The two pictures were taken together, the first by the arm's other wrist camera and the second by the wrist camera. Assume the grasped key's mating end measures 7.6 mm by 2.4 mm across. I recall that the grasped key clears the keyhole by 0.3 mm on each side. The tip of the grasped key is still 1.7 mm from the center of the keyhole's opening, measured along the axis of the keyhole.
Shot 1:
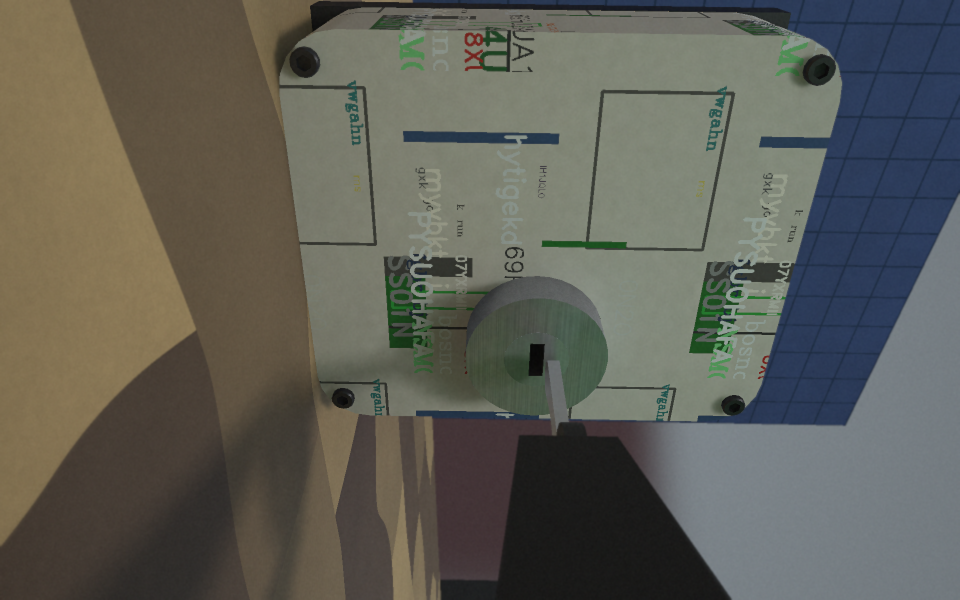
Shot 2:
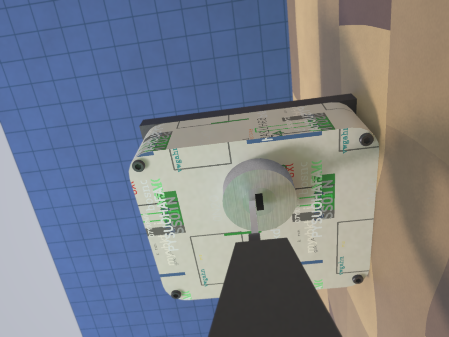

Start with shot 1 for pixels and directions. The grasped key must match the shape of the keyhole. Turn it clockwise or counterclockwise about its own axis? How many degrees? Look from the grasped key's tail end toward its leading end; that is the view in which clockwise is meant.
0 deg

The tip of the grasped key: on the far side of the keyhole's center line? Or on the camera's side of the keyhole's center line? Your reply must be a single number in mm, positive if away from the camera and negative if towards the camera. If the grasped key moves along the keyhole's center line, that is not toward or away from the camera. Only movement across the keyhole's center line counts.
+1.0

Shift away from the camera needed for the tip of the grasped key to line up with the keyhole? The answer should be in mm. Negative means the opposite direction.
-1.0

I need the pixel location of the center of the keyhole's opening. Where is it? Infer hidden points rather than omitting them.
[536, 360]

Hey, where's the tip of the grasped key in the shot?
[551, 367]

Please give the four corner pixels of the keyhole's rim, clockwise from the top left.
[530, 343], [544, 343], [542, 375], [528, 375]

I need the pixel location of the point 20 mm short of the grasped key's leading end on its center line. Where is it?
[559, 431]

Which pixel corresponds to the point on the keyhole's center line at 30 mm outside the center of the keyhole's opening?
[546, 462]

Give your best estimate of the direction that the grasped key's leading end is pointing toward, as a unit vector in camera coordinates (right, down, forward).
[0.01, -0.49, 0.87]

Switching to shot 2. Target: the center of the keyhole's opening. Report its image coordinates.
[259, 201]

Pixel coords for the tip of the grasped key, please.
[252, 204]

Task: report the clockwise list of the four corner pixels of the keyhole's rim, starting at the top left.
[254, 193], [262, 193], [264, 209], [256, 210]

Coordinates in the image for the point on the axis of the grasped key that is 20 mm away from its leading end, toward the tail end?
[255, 237]

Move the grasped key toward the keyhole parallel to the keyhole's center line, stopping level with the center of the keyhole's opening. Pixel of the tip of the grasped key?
[252, 201]

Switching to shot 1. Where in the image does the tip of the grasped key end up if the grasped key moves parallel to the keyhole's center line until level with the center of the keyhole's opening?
[550, 362]

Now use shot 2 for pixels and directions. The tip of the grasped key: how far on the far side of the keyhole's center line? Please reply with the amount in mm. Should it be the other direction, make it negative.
-0.5

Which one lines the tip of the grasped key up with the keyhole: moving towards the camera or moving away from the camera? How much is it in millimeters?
away, 0.5 mm
